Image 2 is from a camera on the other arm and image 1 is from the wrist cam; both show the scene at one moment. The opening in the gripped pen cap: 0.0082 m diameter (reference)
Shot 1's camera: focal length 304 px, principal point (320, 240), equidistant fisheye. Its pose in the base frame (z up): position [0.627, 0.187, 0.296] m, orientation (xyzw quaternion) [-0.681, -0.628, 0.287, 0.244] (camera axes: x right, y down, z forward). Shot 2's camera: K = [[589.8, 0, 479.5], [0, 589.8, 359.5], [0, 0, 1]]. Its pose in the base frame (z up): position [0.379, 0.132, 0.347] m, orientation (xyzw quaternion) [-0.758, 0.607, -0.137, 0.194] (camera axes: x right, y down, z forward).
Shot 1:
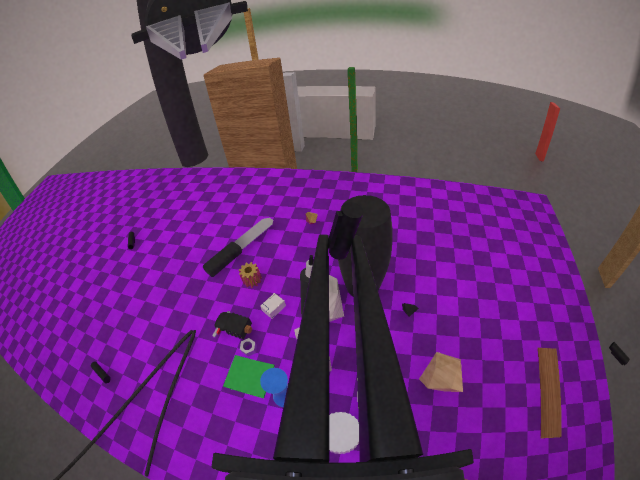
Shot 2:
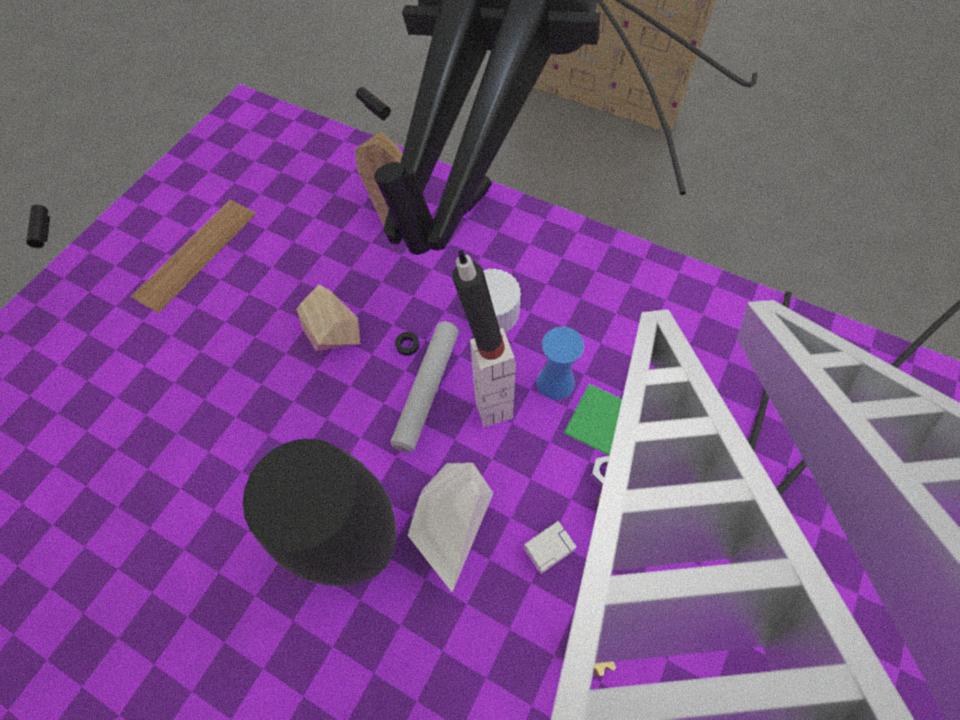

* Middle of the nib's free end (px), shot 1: (311, 256)
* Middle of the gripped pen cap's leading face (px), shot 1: (338, 252)
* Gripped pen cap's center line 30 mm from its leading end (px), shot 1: (350, 215)
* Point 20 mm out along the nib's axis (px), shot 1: (311, 228)
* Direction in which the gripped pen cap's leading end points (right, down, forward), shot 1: [-0.16, 0.63, 0.76]
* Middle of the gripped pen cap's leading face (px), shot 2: (421, 245)
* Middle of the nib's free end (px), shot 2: (460, 252)
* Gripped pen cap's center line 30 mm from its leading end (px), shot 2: (393, 182)
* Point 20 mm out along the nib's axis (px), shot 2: (450, 219)
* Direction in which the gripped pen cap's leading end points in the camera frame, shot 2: [0.24, 0.57, 0.79]
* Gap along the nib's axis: 2.6 mm
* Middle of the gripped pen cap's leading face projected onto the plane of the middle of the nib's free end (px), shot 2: (423, 248)
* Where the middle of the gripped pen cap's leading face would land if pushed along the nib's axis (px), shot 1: (337, 255)
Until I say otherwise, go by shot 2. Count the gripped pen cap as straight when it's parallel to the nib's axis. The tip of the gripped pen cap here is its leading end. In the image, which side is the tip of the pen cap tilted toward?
Right
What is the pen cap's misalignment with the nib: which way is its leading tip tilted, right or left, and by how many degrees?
Right, 2 degrees
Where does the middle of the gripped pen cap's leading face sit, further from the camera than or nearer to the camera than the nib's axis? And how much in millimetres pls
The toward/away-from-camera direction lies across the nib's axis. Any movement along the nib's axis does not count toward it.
Further, 7.6 mm
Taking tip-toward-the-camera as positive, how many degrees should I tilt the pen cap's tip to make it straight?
-11 degrees
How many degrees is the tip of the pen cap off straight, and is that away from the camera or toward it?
11°, toward the camera
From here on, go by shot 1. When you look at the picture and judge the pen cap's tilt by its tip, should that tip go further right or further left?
The tip should go further right.
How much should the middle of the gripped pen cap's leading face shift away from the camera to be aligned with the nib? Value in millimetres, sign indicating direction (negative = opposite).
-1.7
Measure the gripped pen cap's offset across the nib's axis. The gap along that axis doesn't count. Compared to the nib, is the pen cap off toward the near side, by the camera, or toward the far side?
Toward the far side, 1.7 mm.
